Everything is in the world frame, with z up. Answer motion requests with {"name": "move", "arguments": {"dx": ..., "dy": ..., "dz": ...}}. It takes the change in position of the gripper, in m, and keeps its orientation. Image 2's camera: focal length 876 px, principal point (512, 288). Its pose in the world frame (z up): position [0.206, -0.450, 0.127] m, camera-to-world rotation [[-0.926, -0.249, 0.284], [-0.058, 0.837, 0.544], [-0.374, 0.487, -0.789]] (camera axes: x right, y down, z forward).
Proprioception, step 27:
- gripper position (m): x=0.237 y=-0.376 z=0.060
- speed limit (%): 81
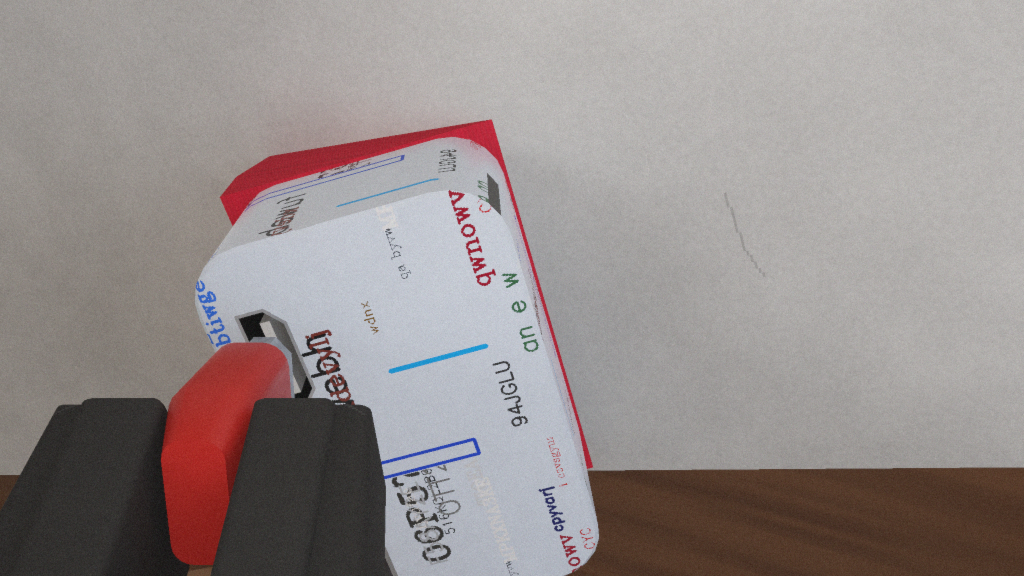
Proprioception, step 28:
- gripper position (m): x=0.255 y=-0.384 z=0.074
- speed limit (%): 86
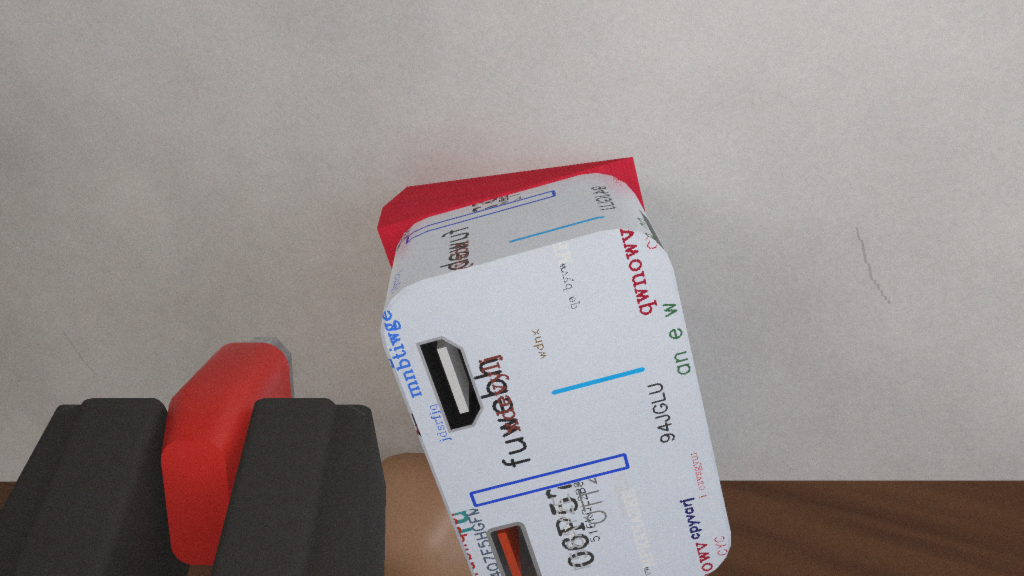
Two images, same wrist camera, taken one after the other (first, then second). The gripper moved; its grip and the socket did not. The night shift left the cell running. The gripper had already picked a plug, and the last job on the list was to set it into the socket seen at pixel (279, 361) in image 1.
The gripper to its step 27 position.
{"name": "move", "arguments": {"dx": -0.018, "dy": 0.008, "dz": -0.014}}
